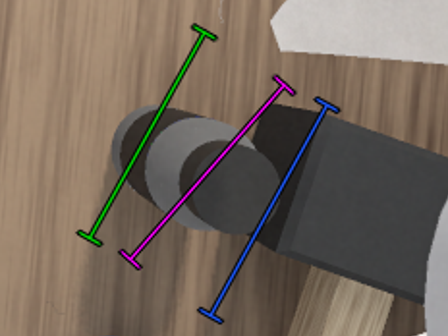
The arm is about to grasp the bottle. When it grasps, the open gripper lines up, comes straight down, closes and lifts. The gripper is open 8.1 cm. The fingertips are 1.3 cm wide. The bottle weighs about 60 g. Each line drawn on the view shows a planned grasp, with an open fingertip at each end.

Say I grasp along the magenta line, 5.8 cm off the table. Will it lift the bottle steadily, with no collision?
Yes
